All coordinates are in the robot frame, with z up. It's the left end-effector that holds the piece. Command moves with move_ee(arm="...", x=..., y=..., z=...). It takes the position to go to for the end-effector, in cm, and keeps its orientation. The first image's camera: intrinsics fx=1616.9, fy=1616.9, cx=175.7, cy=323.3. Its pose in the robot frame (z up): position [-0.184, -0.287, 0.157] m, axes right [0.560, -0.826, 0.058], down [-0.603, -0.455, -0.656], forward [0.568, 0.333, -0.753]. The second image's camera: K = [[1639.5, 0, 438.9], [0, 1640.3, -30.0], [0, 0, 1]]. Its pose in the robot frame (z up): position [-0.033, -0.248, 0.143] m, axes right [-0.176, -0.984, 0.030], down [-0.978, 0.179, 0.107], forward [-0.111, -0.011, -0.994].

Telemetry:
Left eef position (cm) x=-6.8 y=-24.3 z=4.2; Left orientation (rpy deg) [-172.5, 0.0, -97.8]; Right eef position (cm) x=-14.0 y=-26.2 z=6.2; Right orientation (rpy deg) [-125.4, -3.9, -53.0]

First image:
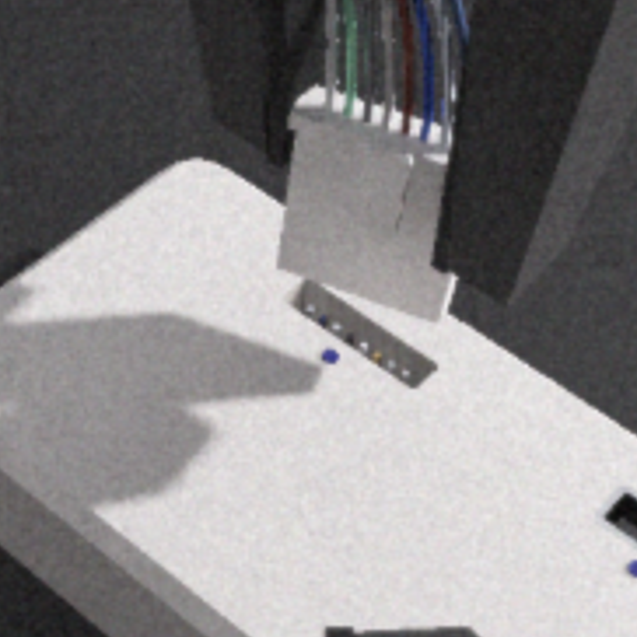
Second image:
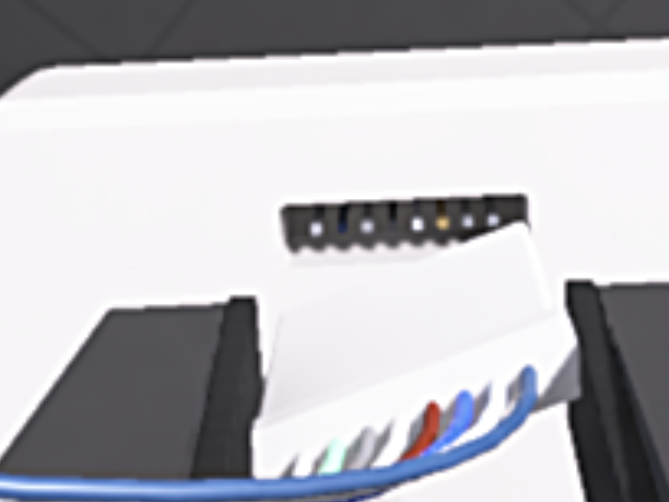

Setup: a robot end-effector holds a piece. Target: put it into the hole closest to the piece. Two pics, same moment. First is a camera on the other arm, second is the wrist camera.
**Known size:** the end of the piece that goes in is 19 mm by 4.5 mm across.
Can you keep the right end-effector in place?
move_ee(arm="right", x=-14.0, y=-26.2, z=6.2)

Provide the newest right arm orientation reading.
[-125.4, -3.9, -53.0]

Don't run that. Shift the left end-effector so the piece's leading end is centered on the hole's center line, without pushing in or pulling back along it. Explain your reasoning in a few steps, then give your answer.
Now at x=-6.8 y=-24.3 z=4.2
Move by x=0.2 y=0.0 z=0.0
x: -6.8 + 0.2 = -6.6
y: -24.3 + 0.0 = -24.3
z: 4.2 + 0.0 = 4.2
Answer: move_ee(arm="left", x=-6.6, y=-24.3, z=4.2)
